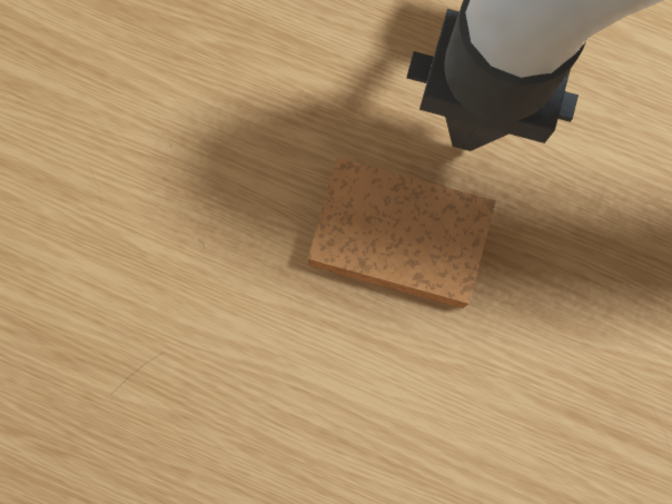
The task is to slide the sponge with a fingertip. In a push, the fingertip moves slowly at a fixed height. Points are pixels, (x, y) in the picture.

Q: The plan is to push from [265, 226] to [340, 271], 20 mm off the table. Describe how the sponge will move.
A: It slides, and turns counterclockwise by about 20° (seen from above).
